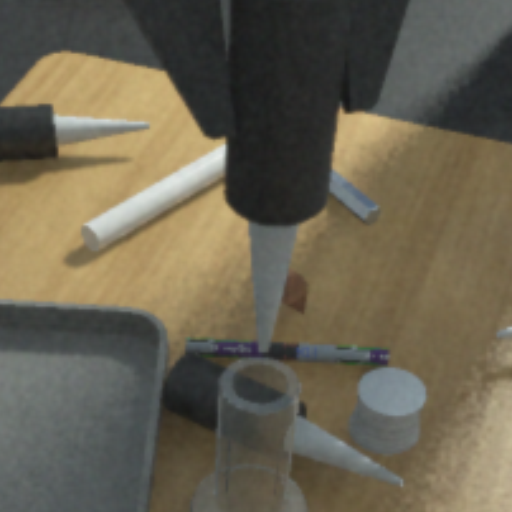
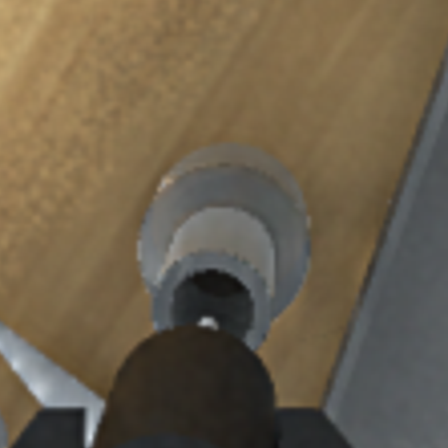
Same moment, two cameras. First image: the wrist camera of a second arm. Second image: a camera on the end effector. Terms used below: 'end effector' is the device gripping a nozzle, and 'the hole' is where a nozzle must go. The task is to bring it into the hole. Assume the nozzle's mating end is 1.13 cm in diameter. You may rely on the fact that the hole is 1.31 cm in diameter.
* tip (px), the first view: (263, 349)
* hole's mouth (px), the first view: (259, 383)
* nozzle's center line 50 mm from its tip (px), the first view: (280, 137)
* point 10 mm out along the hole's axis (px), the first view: (262, 350)
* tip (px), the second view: (208, 325)
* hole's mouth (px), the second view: (211, 311)
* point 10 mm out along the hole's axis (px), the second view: (208, 328)
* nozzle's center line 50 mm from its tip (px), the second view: (187, 436)
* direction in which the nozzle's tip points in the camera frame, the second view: [0.08, -0.32, 0.94]
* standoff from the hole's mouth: 11 mm
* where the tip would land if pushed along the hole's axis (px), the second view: (211, 307)
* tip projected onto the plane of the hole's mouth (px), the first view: (260, 385)
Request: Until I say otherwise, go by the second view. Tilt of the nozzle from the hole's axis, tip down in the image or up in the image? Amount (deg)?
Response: 0°
